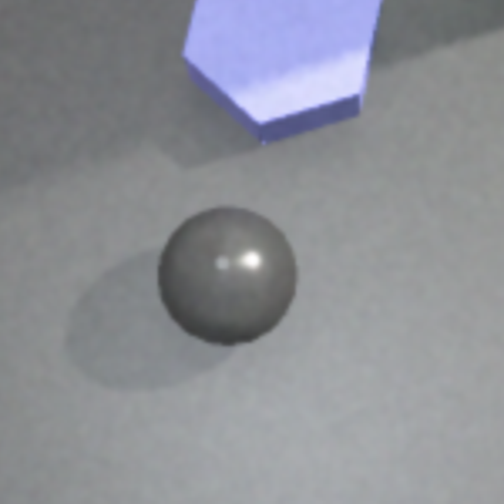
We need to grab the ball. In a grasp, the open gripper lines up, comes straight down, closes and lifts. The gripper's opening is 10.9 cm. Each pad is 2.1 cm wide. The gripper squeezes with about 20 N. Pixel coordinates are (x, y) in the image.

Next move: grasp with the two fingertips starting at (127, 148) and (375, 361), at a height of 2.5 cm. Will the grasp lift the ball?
Yes
